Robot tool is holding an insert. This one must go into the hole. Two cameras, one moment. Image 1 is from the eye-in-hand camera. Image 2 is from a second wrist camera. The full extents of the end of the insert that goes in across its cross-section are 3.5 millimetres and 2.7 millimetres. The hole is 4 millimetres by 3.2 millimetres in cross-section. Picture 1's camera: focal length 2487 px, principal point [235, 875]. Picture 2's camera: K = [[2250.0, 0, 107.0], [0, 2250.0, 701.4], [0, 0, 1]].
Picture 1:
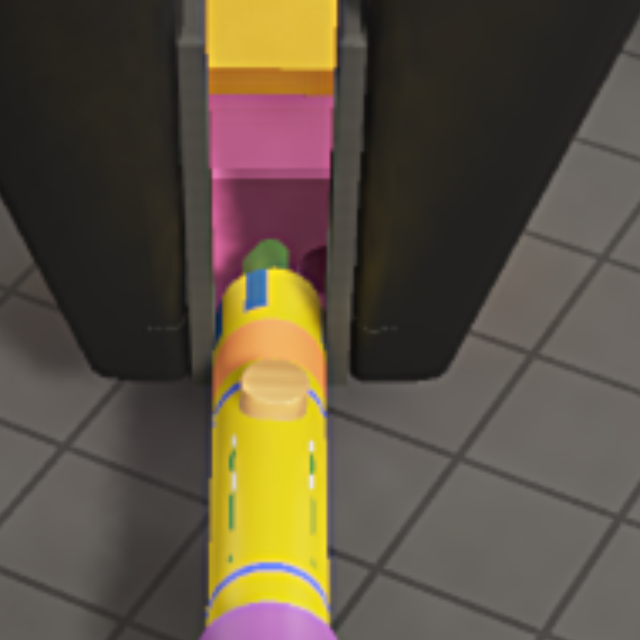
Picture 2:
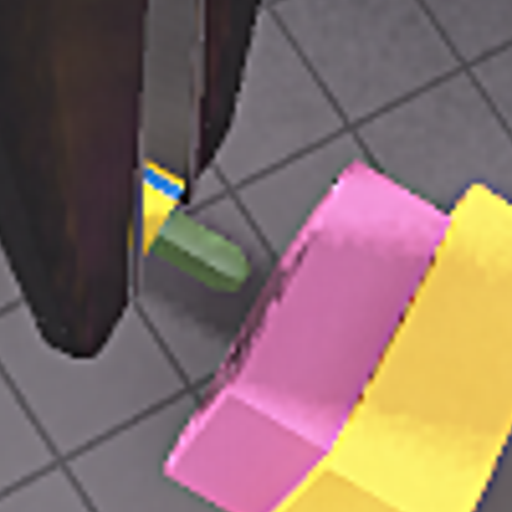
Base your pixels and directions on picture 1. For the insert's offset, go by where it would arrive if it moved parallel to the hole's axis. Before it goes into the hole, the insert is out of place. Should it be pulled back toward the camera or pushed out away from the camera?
Pushed out
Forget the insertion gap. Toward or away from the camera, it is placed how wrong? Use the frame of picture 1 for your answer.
Too much toward the camera
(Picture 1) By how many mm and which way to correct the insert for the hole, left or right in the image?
4 mm right
